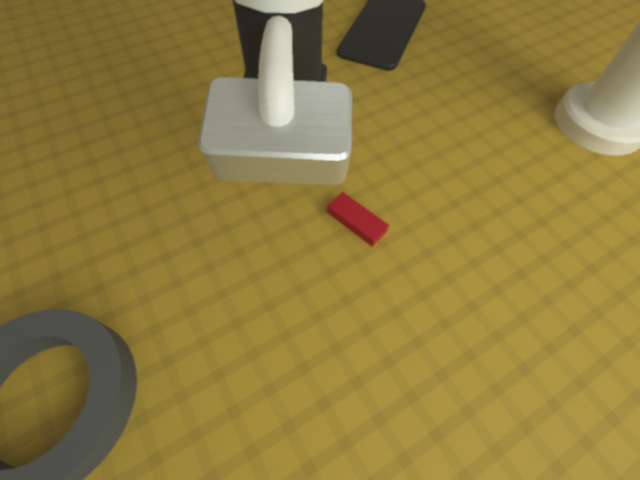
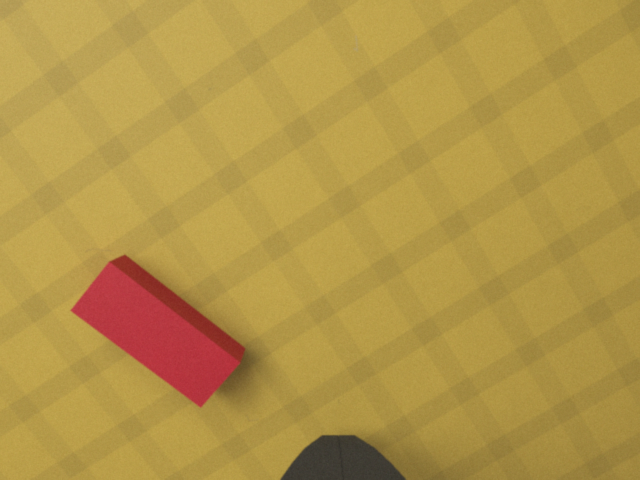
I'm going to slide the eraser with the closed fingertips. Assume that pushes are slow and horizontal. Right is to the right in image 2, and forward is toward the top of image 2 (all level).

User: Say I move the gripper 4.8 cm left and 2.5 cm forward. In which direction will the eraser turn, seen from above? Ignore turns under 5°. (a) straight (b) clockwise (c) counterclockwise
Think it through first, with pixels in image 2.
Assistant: The push goes from [338, 439] to [200, 374].
In image 2, it goes mostly left.
The center of mass is at [162, 330].
The push's line passes below the center of mass.
Pushing left, below the center of mass, turns it clockwise.
Answer: b
